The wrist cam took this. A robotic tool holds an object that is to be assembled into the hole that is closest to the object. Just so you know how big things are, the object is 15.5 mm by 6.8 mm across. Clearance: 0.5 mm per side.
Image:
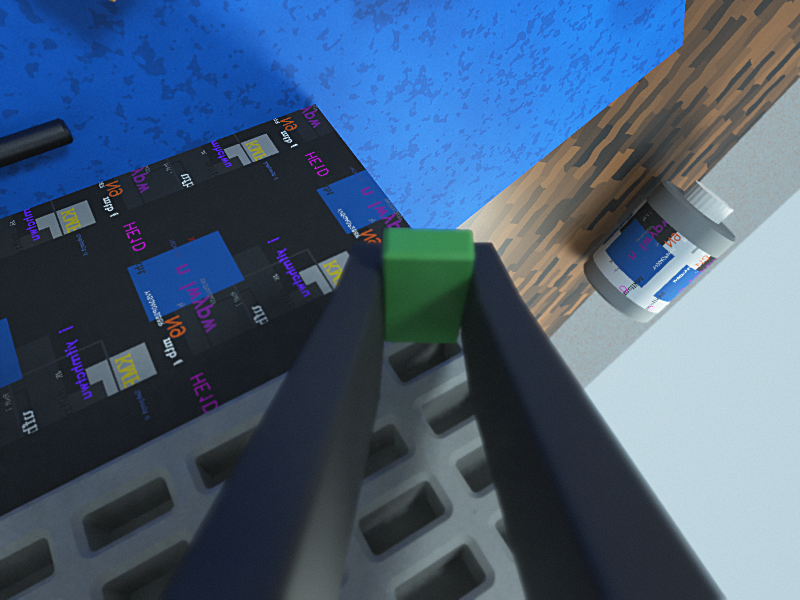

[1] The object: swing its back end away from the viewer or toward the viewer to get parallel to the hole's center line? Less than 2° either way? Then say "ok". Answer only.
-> ok

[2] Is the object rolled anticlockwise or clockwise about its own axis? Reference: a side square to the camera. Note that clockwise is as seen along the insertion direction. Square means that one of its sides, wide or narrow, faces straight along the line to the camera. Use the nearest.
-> Anticlockwise

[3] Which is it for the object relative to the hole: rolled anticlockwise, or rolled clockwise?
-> Clockwise

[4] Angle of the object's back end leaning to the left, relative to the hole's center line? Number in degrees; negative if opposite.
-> -1

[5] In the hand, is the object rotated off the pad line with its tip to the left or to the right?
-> Left

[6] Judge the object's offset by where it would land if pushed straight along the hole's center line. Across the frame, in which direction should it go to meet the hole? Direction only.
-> right

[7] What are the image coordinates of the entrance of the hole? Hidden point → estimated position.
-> (425, 351)

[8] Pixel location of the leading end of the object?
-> (420, 330)

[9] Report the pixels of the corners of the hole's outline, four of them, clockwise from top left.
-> (385, 354), (446, 323), (464, 348), (402, 381)

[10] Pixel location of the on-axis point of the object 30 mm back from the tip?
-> (428, 242)

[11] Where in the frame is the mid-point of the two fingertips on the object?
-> (423, 290)

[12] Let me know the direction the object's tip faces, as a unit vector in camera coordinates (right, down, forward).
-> [-0.03, 0.55, 0.84]

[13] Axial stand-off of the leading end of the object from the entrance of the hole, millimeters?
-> 9.6 mm

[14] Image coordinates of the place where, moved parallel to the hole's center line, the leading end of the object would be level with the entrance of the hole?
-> (419, 352)
